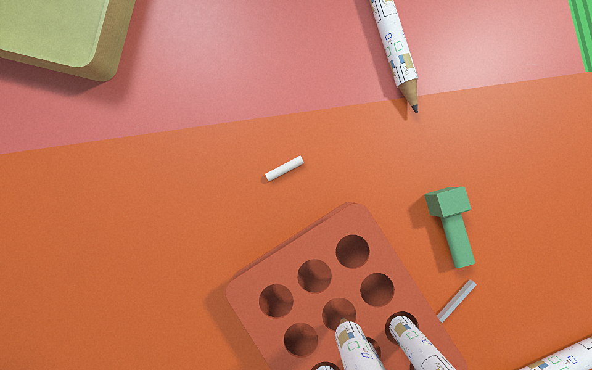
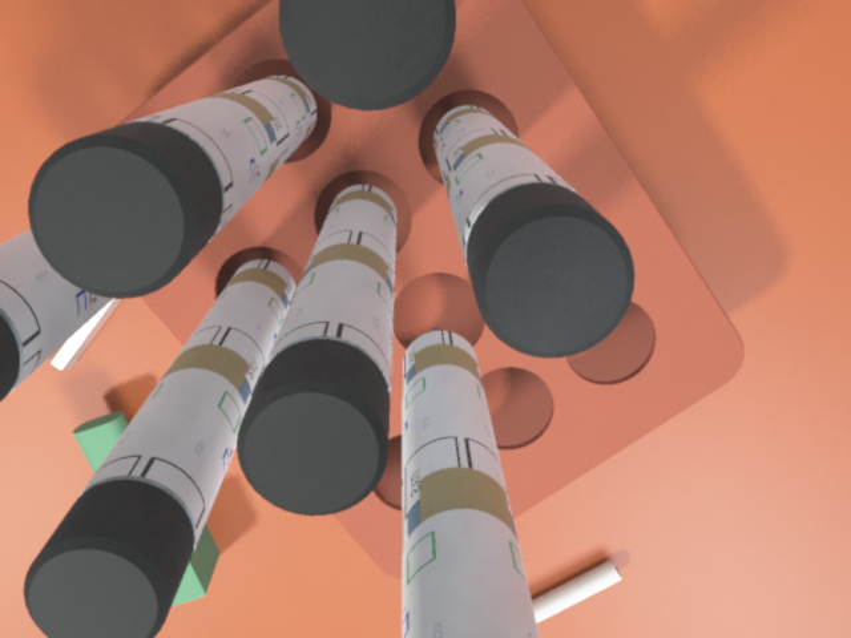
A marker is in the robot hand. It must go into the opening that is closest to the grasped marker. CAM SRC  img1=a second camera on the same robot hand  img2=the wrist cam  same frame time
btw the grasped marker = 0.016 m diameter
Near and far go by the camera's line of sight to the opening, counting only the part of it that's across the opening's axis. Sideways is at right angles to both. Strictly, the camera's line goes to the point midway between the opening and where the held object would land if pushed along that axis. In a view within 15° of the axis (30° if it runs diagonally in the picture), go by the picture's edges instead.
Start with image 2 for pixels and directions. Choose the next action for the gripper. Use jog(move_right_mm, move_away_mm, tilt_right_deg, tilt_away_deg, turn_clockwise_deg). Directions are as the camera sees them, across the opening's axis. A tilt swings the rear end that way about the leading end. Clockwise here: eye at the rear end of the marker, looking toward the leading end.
jog(0.9, -0.6, 0, 0, 0)
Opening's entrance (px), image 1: (339, 315)
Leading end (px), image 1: (342, 318)
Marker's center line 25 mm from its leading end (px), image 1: (349, 336)
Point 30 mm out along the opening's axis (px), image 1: (347, 336)
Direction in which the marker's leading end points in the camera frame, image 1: [-0.01, 0.03, 1.00]
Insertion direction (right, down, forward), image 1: [-0.01, 0.03, 1.00]
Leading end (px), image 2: (436, 329)
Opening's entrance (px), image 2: (438, 317)
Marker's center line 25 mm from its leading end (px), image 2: (440, 368)
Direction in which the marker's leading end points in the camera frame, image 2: [-0.02, -0.32, 0.95]
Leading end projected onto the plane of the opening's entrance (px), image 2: (435, 320)
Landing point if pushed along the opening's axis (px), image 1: (340, 314)
